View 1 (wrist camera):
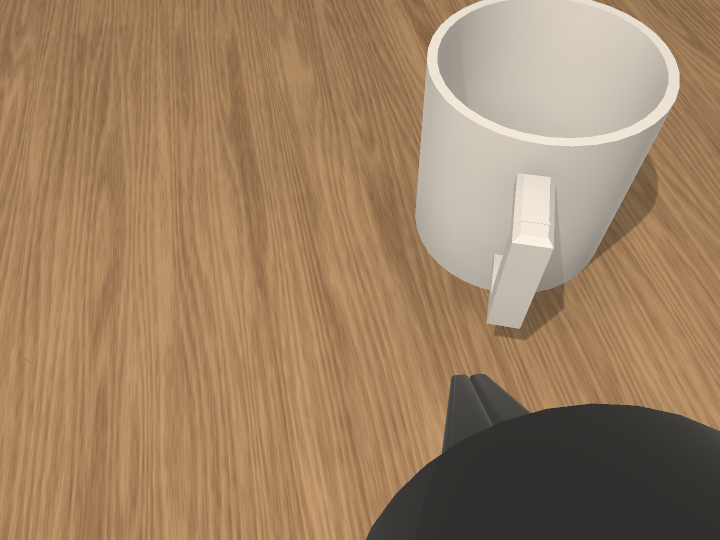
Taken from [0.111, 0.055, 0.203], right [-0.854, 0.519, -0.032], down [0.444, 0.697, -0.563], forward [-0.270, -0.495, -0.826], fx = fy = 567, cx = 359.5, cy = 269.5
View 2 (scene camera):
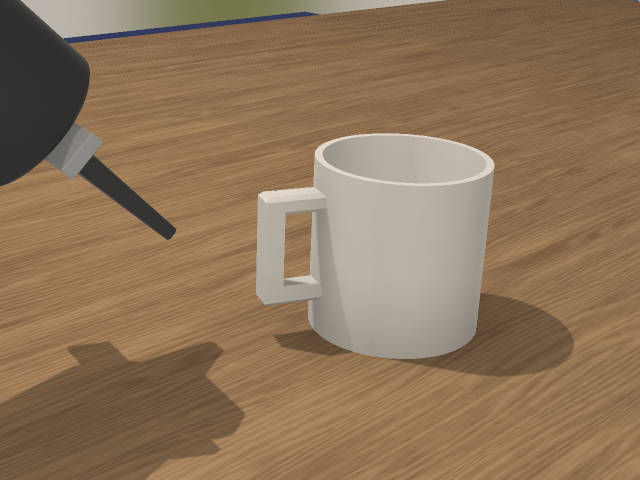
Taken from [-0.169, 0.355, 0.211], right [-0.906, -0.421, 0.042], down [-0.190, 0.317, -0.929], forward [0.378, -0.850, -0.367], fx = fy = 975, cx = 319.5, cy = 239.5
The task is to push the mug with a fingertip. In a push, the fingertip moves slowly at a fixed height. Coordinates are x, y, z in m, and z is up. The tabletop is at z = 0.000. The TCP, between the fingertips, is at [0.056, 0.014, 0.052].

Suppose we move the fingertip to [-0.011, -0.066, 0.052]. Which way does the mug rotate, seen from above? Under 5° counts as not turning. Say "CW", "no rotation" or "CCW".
CW

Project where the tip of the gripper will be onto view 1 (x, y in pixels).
[482, 131]

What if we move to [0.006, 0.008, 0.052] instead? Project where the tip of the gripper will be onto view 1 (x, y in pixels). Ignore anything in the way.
[587, 286]
